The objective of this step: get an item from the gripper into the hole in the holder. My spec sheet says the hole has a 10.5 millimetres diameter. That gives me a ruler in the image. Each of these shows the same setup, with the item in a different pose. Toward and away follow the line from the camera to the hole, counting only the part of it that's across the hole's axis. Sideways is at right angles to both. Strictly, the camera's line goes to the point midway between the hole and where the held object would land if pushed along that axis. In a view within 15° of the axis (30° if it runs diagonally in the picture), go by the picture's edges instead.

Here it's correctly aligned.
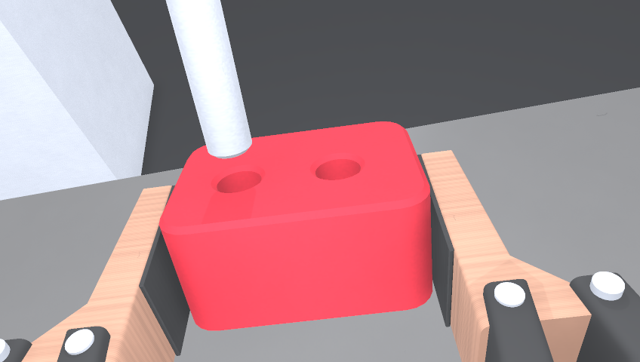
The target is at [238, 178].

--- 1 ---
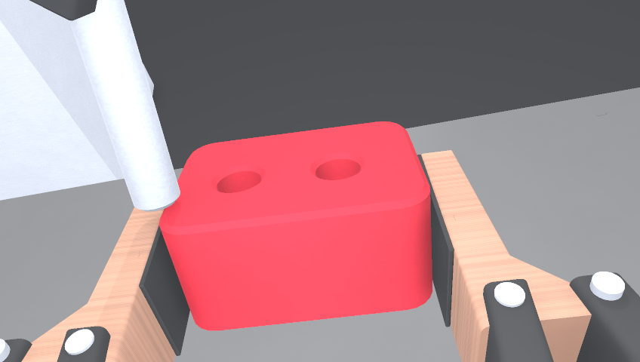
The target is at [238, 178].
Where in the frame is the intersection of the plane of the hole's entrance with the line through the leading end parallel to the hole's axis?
[160, 206]
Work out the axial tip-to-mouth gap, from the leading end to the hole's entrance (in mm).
1.2

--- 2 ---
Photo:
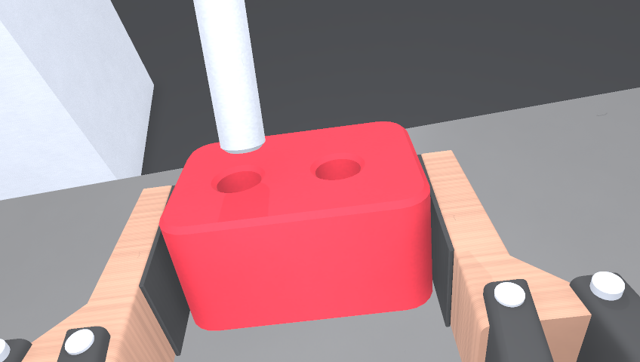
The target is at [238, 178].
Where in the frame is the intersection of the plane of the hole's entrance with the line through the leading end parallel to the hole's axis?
[250, 177]
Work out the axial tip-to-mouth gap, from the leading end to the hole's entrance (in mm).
7.6

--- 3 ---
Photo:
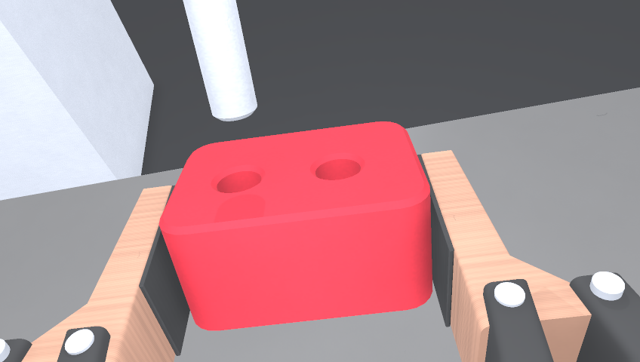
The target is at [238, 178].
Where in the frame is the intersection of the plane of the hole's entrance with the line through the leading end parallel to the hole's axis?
[249, 172]
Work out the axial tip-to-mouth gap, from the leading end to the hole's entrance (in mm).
14.9

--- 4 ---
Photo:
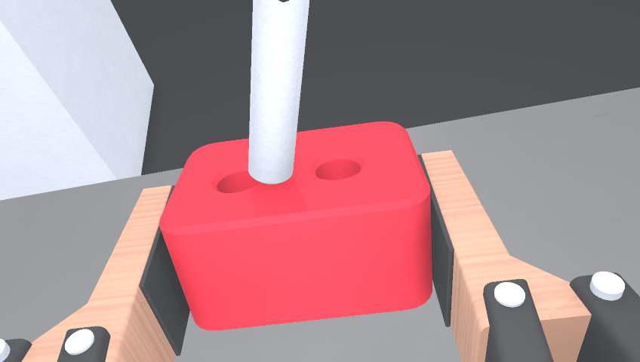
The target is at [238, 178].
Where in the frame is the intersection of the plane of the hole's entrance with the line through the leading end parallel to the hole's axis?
[271, 178]
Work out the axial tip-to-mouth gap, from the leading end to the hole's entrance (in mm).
1.2
